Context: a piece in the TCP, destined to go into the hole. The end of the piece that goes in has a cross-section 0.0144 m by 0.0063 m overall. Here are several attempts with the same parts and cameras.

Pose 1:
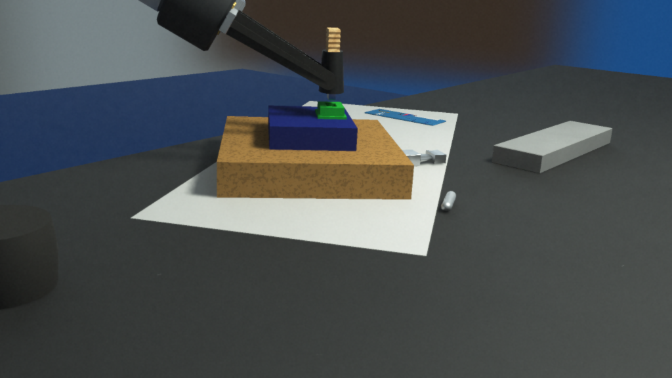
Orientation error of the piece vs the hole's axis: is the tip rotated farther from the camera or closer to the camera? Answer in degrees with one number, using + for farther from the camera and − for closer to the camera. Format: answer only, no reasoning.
0.7
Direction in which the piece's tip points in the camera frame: [-0.04, 0.95, 0.32]
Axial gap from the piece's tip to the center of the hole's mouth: 5.7 mm

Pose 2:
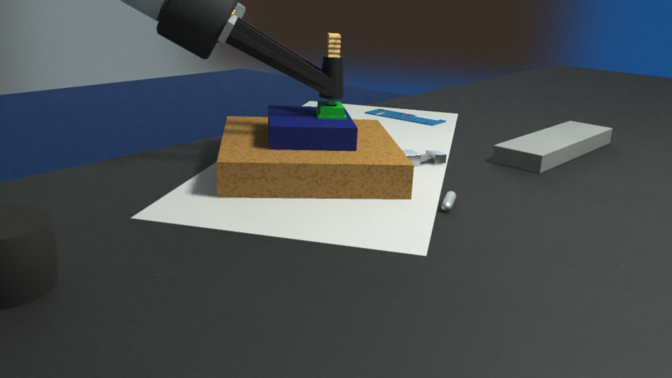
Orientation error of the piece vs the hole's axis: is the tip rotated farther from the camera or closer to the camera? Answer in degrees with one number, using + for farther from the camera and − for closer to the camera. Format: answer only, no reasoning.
0.0
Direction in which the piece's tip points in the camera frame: [-0.05, 0.95, 0.30]
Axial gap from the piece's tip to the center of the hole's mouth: 0.8 mm

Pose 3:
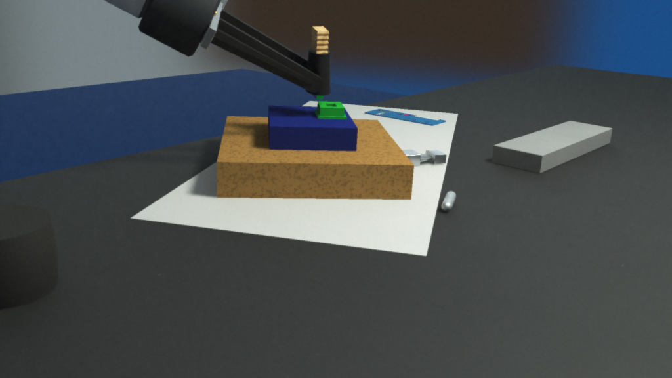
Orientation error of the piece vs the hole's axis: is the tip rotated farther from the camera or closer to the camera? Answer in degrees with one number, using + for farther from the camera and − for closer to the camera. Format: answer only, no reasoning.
9.6
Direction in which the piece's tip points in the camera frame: [-0.05, 0.89, 0.46]
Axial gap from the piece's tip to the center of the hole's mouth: 6.5 mm

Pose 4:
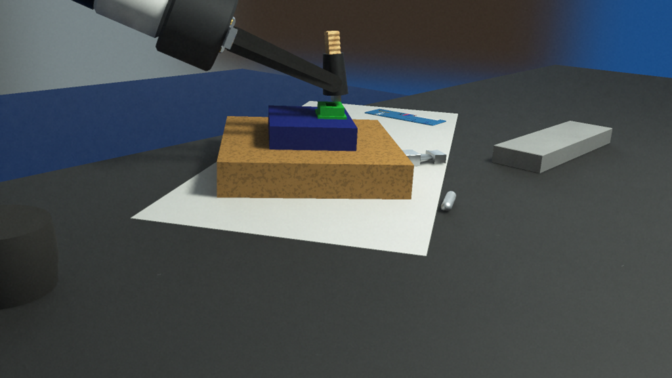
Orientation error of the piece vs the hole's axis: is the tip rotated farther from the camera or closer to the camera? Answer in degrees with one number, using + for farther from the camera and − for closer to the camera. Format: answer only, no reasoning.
-2.3
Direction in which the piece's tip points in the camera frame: [0.06, 0.96, 0.26]
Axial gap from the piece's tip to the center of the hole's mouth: 3.3 mm

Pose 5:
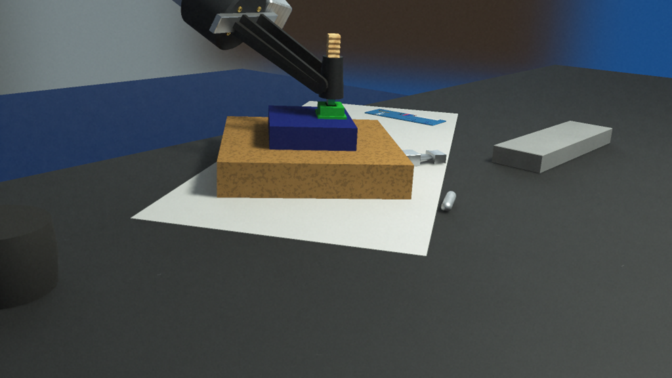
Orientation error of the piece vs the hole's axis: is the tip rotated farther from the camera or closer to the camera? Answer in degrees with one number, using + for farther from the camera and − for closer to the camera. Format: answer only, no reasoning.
0.0
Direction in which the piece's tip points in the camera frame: [-0.05, 0.95, 0.30]
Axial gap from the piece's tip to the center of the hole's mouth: 0.7 mm

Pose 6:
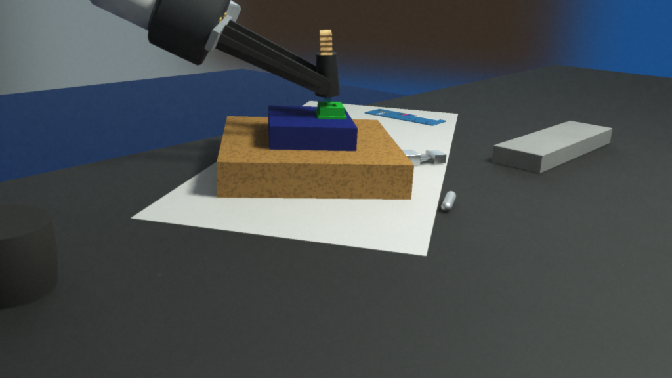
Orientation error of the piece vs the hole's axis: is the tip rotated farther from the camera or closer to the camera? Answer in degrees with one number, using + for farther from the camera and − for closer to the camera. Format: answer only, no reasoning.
3.8
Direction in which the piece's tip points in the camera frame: [0.02, 0.93, 0.37]
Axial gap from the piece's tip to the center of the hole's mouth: 3.7 mm

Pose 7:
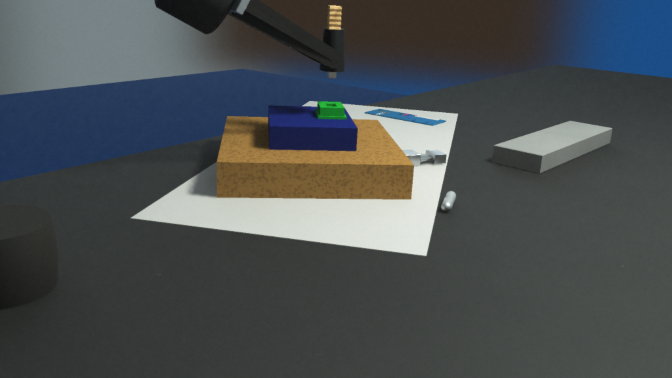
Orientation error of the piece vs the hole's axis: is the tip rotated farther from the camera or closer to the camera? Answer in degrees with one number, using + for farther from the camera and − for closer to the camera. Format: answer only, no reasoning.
0.0
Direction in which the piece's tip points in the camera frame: [-0.05, 0.95, 0.30]
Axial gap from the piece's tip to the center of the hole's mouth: 24.5 mm

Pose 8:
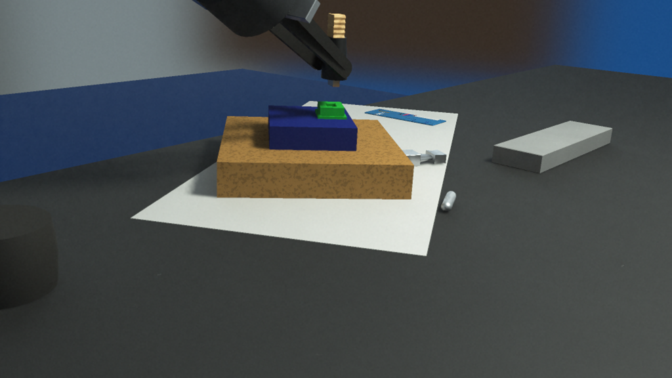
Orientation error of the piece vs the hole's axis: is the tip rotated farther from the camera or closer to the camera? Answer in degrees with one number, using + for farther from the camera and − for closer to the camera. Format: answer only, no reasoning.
0.0
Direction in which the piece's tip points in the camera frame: [-0.05, 0.95, 0.30]
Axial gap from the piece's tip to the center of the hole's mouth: 17.9 mm
